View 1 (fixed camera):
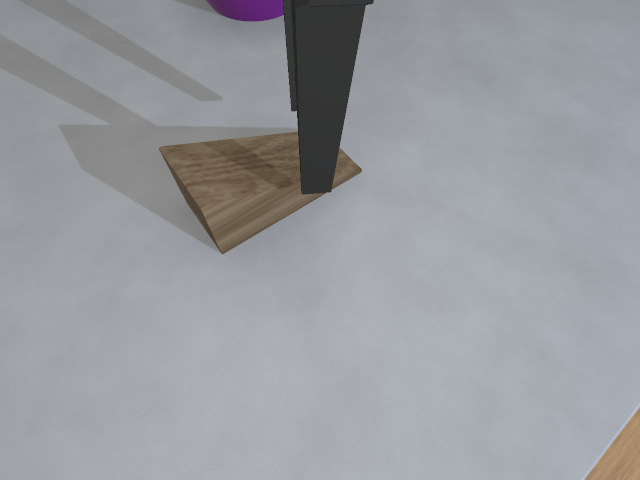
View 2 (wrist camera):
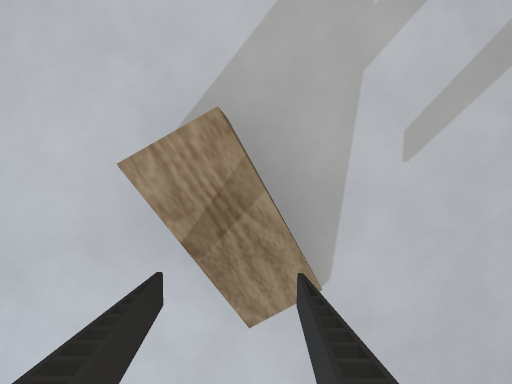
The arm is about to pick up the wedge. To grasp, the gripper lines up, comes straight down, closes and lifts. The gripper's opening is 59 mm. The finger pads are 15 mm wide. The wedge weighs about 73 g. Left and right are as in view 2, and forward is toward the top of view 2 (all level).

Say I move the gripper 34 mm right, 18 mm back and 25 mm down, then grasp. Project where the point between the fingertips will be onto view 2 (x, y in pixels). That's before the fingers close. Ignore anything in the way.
[298, 304]

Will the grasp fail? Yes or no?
Yes
